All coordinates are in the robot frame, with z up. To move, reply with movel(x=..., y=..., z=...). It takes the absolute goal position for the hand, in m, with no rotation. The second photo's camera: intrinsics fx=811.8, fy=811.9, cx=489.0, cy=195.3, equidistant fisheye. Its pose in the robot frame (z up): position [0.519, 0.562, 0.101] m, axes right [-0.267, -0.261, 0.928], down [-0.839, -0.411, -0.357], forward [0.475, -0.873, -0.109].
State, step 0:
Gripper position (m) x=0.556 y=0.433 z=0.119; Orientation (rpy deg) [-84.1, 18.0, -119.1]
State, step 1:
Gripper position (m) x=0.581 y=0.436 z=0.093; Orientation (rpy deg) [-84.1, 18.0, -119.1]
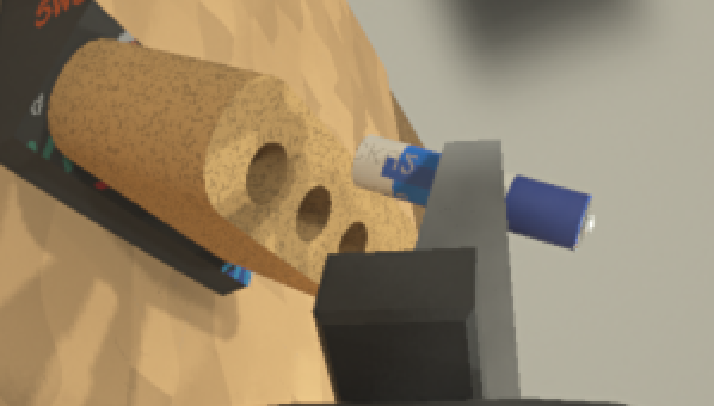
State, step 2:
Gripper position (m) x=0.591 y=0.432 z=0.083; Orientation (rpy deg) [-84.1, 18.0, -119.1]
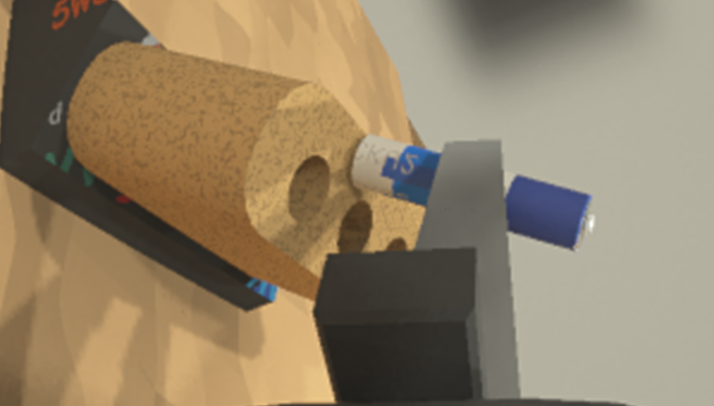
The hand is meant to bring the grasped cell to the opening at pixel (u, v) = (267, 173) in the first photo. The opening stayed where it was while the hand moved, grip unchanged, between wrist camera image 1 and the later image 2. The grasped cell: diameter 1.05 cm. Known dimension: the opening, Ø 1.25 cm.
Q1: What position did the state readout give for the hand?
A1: x=0.591 y=0.432 z=0.083

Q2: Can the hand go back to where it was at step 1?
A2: movel(x=0.581, y=0.436, z=0.093)

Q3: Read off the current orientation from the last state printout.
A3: [-84.1, 18.0, -119.1]
